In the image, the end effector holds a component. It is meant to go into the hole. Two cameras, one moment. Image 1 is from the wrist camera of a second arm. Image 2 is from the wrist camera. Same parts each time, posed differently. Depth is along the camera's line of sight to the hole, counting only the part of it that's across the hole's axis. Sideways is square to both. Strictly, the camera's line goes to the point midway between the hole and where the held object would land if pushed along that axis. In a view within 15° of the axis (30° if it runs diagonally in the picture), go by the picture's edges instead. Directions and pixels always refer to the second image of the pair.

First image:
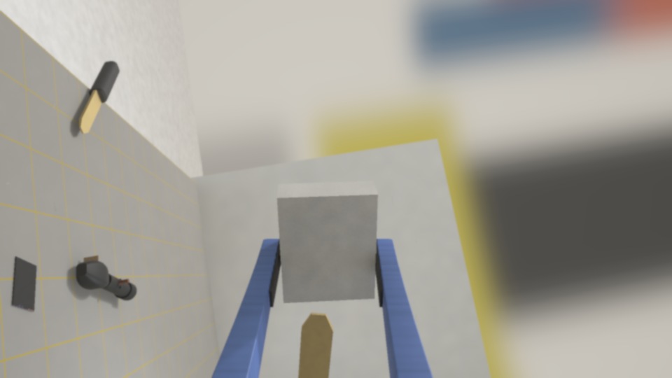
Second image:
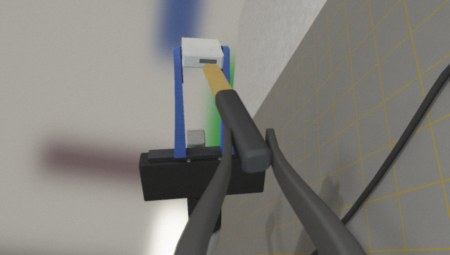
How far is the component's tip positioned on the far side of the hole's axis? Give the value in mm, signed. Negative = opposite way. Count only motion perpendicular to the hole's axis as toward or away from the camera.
-2

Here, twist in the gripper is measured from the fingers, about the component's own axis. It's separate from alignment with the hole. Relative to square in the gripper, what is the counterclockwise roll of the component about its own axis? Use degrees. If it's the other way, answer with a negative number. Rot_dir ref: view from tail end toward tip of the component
0

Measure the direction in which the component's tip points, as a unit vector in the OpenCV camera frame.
[-0.20, -0.54, 0.82]

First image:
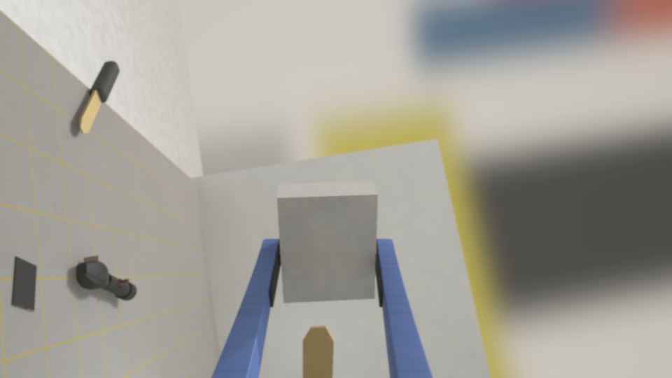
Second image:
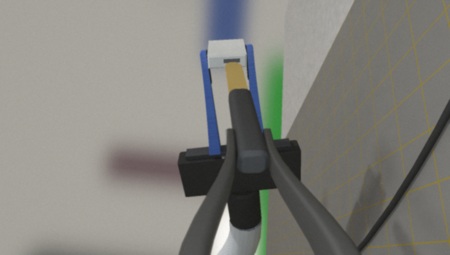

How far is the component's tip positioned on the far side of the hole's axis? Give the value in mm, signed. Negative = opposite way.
-6

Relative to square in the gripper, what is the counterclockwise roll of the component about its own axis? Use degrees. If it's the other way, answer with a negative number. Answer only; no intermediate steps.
0

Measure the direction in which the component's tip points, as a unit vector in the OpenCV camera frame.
[-0.04, -0.55, 0.83]

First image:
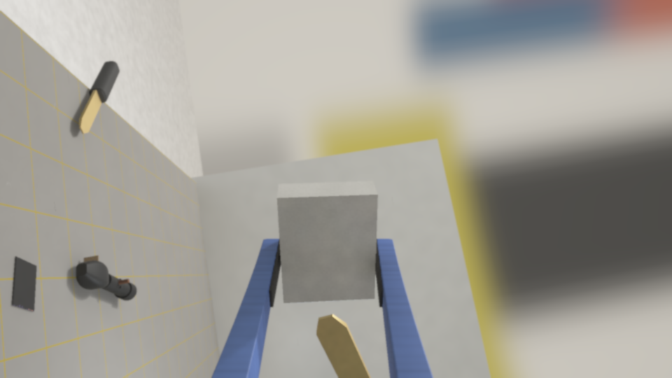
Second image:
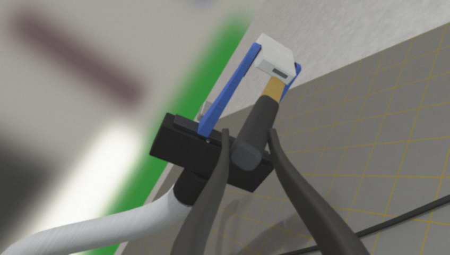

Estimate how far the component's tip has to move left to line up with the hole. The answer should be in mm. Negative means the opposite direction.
-2

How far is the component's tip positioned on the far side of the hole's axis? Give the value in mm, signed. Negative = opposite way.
-3

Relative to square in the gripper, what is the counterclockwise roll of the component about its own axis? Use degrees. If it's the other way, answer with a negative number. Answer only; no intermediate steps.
-29

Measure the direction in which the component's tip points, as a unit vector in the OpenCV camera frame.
[0.29, -0.43, 0.85]

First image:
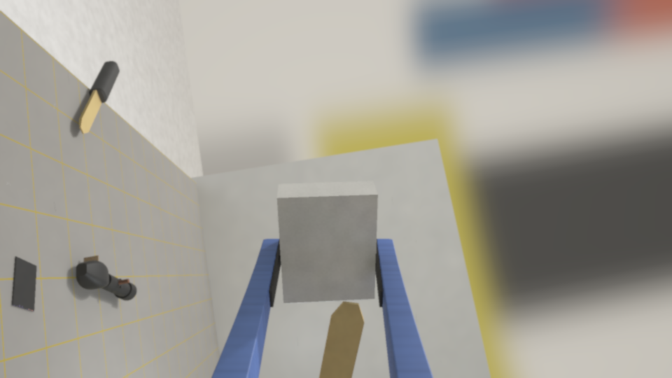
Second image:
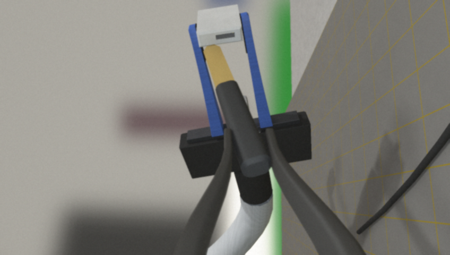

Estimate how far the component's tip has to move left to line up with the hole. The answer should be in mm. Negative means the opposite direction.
-12

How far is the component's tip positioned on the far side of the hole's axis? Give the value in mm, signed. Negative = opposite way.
7

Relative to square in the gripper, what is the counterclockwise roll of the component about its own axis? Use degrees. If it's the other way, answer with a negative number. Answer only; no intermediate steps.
12

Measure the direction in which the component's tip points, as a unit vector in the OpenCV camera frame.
[-0.19, -0.66, 0.73]

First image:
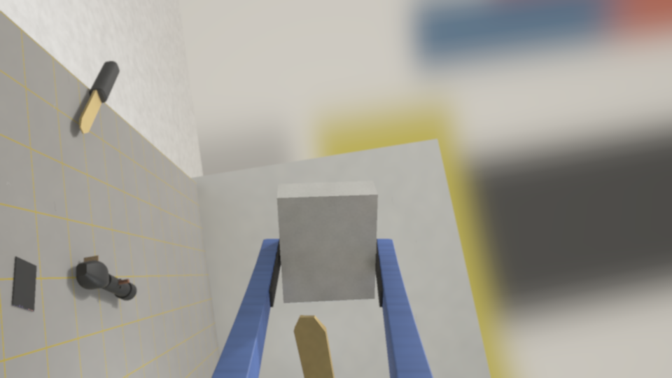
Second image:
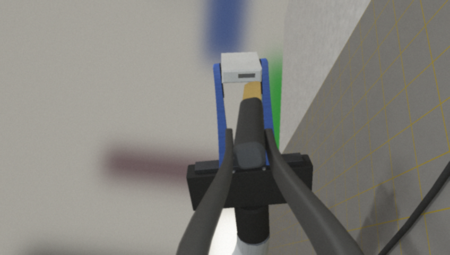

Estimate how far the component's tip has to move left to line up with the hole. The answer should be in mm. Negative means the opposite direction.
4

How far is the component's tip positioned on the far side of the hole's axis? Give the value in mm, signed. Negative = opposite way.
3

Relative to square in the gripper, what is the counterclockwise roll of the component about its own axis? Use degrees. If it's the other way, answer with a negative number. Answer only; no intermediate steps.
13

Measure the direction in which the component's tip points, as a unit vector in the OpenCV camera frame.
[0.11, -0.41, 0.90]

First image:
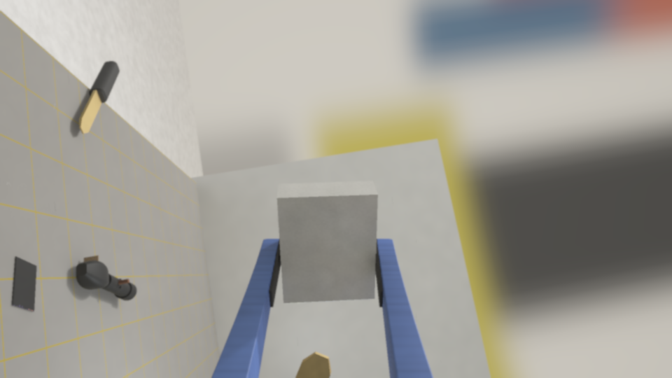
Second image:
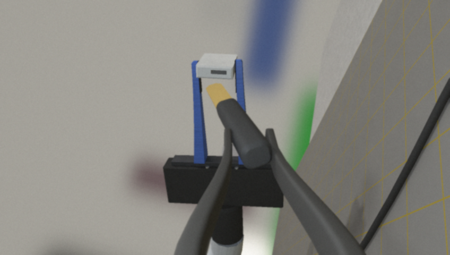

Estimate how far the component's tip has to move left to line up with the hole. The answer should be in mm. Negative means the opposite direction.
0

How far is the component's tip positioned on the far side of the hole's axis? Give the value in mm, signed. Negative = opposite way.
2

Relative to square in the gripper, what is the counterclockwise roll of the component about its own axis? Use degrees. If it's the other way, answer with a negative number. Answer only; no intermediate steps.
15

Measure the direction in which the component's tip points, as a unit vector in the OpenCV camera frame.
[-0.18, -0.39, 0.90]
